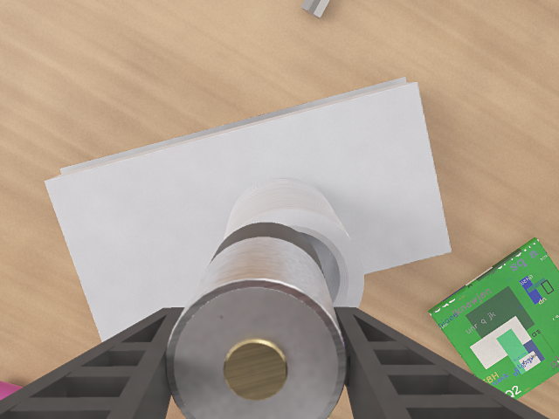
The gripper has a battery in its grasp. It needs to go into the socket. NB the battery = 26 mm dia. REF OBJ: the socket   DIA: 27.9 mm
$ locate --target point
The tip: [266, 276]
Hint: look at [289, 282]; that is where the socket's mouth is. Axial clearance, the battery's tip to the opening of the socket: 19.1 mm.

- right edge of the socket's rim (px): [341, 278]
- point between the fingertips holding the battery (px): [260, 320]
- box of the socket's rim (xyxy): [238, 233, 340, 330]
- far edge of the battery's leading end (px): [271, 330]
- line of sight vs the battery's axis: 15 degrees
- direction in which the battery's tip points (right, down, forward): [0.00, -0.14, 0.99]
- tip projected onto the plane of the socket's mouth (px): [265, 253]
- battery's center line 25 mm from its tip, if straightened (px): [267, 320]

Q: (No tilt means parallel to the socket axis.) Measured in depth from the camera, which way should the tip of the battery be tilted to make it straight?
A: Toward the camera

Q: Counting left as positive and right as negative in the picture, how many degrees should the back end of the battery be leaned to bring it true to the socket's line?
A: -2°

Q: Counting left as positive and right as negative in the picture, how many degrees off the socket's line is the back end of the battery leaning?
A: 2°

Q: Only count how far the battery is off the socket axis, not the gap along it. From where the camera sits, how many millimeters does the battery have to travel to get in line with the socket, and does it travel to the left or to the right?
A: 5.8 mm, to the right

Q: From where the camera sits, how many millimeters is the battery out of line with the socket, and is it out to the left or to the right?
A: 5.8 mm, to the left

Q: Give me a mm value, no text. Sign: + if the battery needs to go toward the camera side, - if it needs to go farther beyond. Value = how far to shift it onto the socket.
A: -8.9

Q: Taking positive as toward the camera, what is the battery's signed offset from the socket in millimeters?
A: +8.9 mm
